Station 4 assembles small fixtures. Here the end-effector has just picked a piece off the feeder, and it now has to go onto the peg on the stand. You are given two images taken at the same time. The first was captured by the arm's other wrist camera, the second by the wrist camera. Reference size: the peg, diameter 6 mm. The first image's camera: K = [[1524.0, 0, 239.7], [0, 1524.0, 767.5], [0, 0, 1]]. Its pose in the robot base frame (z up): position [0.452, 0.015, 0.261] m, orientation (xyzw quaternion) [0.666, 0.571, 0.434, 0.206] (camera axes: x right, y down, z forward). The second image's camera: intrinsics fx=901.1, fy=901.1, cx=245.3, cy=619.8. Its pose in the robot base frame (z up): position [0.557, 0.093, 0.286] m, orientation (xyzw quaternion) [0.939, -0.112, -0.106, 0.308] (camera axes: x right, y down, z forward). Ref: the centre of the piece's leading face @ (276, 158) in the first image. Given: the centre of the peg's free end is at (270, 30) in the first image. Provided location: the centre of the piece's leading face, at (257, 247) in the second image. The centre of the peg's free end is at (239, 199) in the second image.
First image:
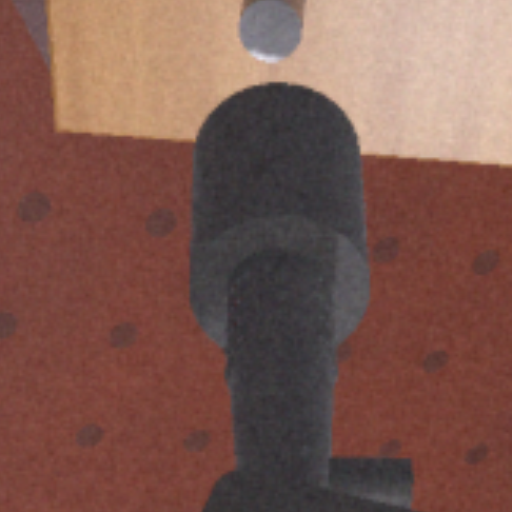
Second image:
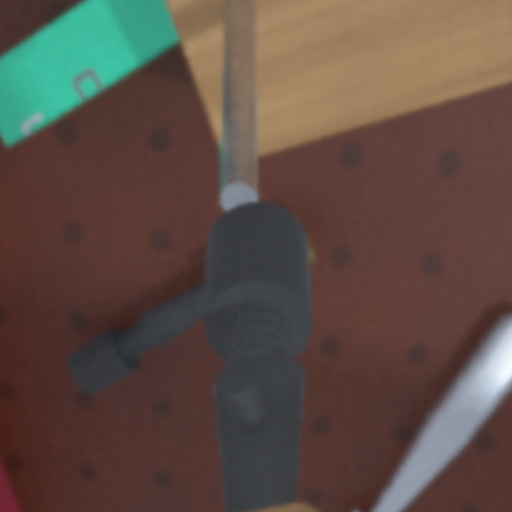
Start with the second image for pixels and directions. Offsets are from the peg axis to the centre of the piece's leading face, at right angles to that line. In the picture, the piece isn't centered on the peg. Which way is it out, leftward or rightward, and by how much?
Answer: Rightward, 3 mm
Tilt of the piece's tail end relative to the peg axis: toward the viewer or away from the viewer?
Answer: Toward
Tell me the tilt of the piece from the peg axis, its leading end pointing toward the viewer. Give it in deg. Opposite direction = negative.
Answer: -5
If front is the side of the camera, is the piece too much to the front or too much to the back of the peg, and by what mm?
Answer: Too much to the front, 3 mm.
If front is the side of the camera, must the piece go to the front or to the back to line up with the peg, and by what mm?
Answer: To the back, 3 mm.
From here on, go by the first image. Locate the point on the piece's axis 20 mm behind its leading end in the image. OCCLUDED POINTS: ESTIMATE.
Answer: (279, 306)
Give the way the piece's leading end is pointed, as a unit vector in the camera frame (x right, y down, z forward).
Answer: [0.00, -0.83, 0.56]
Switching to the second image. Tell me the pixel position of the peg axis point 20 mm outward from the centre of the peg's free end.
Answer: (238, 287)
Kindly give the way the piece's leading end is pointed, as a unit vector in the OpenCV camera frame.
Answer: [0.00, -0.83, 0.56]
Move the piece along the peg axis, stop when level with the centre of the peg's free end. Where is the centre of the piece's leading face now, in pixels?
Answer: (256, 183)
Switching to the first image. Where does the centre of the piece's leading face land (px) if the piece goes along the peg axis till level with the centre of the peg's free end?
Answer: (288, 69)
